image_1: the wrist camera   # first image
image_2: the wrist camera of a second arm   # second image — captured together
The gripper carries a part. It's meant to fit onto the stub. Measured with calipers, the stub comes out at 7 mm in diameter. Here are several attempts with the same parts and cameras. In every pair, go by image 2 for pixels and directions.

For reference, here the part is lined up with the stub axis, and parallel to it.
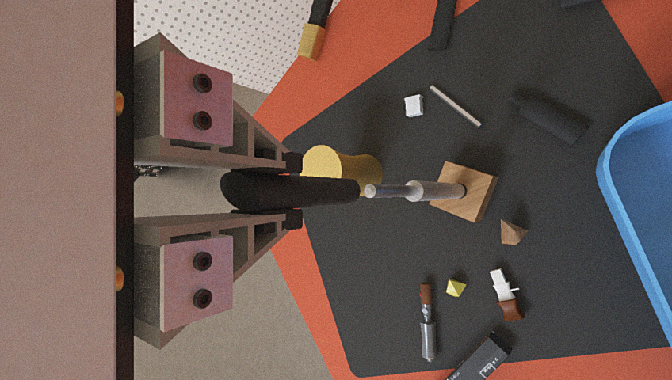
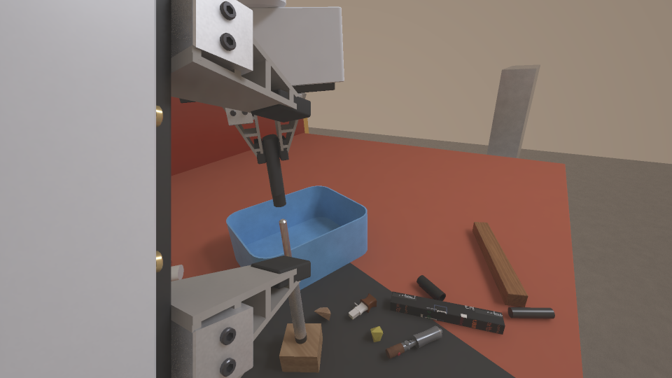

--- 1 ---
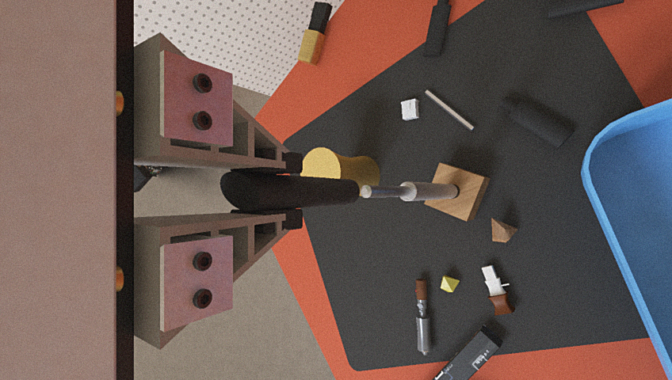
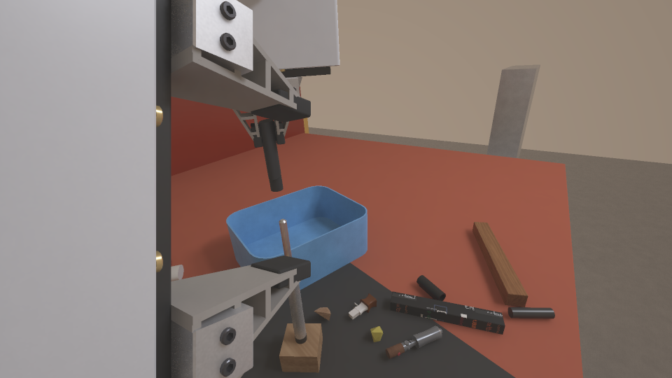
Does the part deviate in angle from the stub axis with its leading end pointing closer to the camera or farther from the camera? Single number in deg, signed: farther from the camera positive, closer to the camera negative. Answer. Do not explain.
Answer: 0
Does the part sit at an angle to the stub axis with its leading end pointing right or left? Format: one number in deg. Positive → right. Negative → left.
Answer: 0
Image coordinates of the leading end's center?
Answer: (277, 189)
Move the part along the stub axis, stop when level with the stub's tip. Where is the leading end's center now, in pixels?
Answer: (281, 215)
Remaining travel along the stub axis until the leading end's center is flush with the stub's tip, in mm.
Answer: 27.6 mm

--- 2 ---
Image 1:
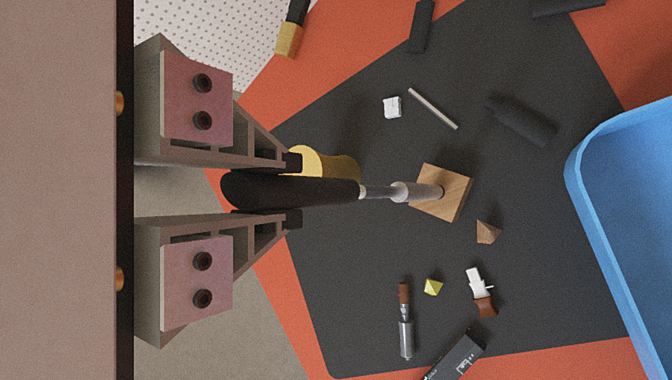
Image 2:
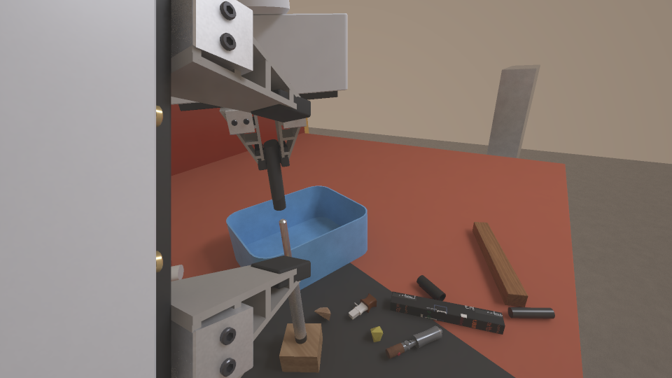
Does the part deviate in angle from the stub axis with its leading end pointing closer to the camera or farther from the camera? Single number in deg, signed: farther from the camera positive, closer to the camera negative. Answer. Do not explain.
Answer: 5
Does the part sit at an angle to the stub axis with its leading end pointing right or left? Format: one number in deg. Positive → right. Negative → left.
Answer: 0
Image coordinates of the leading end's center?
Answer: (280, 207)
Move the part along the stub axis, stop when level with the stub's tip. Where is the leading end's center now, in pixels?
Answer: (281, 219)
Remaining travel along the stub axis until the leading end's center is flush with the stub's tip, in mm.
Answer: 12.1 mm

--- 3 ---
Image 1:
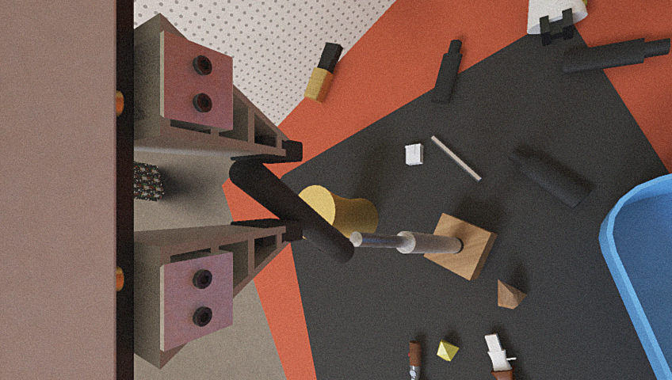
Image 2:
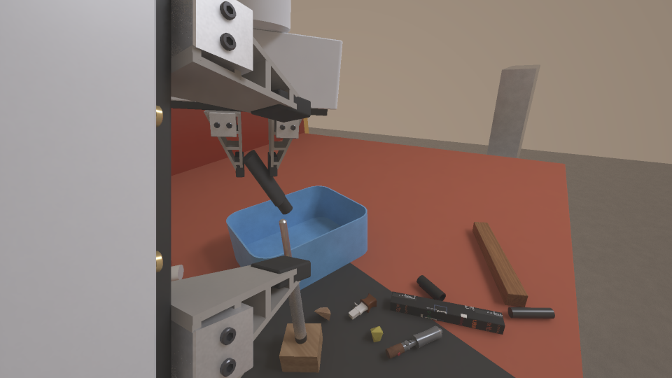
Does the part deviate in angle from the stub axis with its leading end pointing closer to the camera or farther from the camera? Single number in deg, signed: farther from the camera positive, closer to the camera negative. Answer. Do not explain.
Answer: 2
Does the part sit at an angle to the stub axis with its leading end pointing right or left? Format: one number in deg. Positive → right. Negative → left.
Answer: 23
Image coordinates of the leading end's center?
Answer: (287, 210)
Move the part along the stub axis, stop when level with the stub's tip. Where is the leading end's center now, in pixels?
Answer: (288, 218)
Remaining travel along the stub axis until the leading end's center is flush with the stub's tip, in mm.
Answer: 8.4 mm
